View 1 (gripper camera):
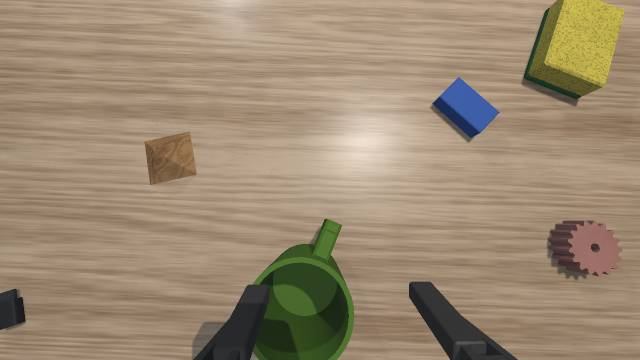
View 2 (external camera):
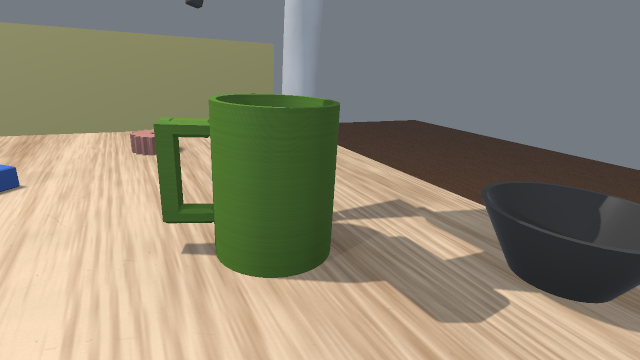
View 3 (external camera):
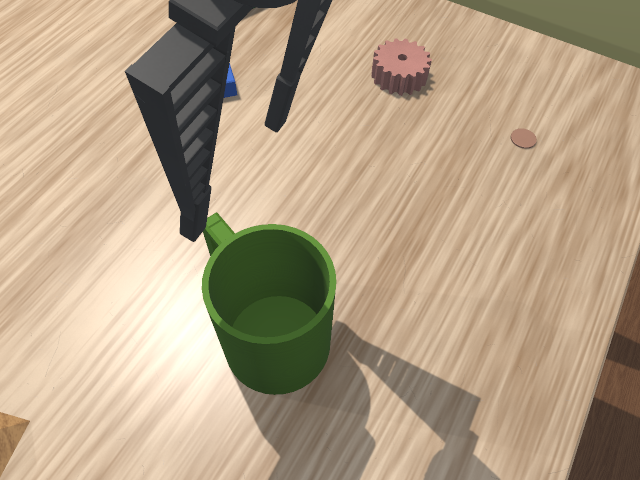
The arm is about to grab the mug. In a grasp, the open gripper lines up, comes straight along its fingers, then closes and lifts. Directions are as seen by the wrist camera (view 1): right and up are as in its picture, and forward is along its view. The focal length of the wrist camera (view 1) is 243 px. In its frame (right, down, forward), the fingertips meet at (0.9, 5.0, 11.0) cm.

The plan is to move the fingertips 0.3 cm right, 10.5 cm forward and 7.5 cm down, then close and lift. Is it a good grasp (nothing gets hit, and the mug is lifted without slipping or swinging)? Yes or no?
No

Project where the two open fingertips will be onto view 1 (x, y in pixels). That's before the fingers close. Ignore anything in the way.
(297, 321) and (368, 320)

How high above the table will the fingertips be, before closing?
2.2 cm

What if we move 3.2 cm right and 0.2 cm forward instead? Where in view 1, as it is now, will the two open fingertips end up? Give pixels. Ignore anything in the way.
(340, 290) and (475, 287)

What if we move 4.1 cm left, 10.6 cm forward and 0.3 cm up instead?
(248, 233) and (319, 231)
